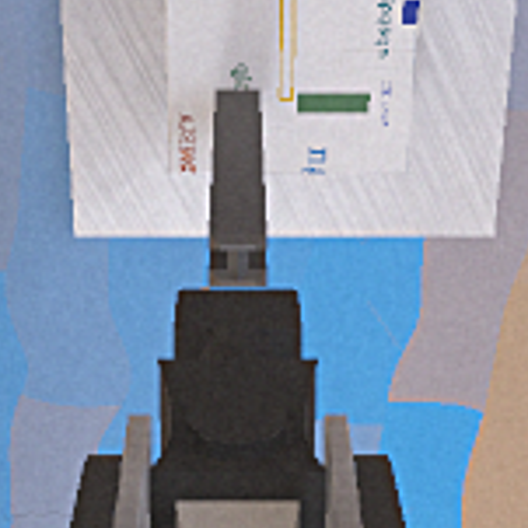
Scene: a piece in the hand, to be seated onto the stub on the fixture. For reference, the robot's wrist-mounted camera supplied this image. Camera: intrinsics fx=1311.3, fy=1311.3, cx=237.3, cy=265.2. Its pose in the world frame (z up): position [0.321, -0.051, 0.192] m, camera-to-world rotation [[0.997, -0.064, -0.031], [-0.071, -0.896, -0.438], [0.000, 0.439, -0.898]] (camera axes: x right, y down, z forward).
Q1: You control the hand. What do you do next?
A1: It's lined up and straight, so guide it straight on.

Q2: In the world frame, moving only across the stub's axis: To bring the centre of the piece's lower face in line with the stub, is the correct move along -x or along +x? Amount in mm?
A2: 0.0 mm

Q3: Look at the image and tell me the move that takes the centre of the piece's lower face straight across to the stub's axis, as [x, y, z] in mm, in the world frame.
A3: [0.0, 0.0, 0.0]

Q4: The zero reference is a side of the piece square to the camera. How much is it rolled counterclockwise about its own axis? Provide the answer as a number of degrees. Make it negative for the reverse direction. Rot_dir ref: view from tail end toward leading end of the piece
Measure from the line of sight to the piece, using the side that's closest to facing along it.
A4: 0

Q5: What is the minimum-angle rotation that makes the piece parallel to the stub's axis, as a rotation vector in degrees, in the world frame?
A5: [0, 0, 0]
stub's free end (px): (237, 265)
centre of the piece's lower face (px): (237, 341)
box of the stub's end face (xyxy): [219, 244, 255, 285]
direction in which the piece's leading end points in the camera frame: [0.00, -0.44, 0.90]
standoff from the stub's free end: 20.4 mm
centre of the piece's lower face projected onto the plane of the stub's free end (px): (237, 265)
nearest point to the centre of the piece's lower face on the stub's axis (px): (237, 341)
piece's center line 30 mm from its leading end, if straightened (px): (237, 492)
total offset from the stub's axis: 0.0 mm
